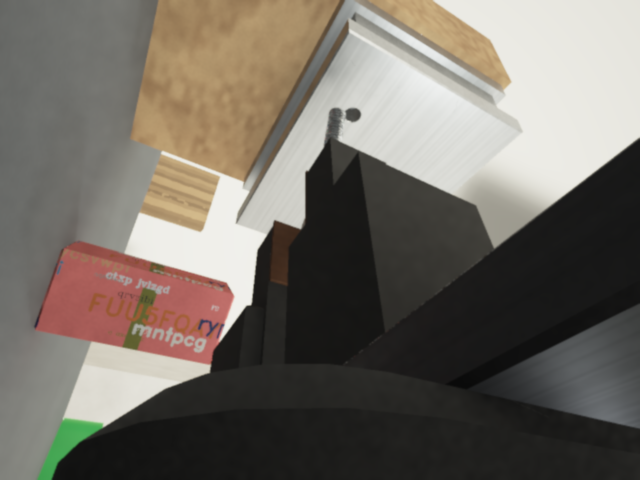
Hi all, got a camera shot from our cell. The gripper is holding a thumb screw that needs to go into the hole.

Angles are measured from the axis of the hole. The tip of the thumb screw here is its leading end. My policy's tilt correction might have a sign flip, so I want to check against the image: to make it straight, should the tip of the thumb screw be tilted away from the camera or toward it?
The tip should be tilted away from the camera.
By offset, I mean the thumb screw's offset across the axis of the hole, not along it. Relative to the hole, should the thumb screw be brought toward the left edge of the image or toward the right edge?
It should be brought toward the right edge.
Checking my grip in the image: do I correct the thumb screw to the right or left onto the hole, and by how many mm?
Right, 3.7 mm
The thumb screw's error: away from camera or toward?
Toward the camera.
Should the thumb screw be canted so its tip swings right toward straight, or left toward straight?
Left
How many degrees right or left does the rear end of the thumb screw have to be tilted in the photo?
7° right.
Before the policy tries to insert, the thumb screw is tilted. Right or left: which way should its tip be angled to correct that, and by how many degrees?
Left, 7 degrees
